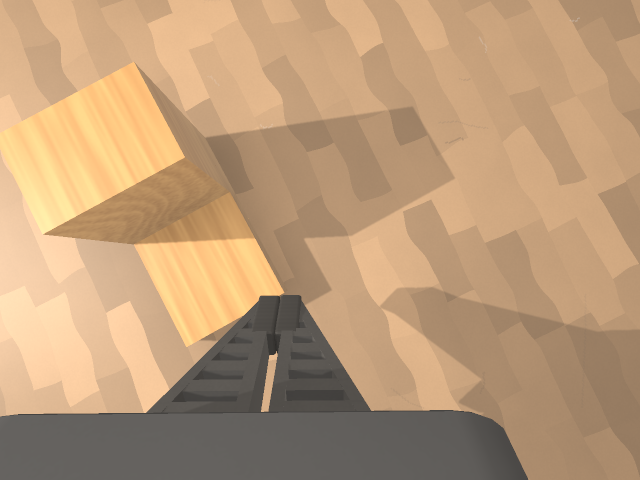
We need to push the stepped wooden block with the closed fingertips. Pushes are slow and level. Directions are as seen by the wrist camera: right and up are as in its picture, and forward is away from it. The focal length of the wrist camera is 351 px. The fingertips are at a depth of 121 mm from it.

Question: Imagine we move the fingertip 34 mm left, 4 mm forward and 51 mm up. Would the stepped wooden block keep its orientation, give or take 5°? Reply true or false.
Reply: false
